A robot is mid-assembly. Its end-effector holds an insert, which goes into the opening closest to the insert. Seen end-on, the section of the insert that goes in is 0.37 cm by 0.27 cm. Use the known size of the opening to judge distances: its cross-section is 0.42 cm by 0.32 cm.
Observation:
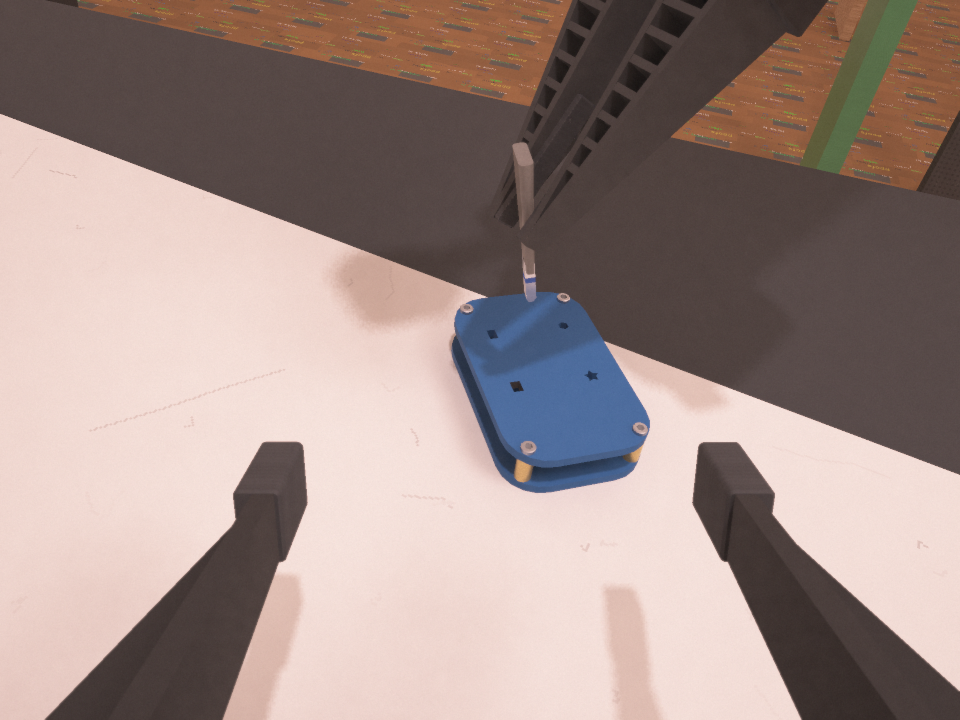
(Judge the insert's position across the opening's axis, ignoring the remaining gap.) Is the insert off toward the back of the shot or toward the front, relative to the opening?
Toward the back
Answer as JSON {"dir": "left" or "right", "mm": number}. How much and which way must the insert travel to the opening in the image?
{"dir": "right", "mm": 1}
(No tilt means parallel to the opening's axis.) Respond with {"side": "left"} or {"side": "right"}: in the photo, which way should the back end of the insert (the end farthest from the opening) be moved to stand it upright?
{"side": "right"}
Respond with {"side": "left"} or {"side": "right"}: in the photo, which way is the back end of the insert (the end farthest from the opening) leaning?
{"side": "left"}
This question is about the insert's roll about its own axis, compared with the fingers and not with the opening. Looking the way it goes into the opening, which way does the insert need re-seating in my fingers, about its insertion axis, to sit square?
Counterclockwise
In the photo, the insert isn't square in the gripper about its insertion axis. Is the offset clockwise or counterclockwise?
Clockwise
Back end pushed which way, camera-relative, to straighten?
Away from the camera.
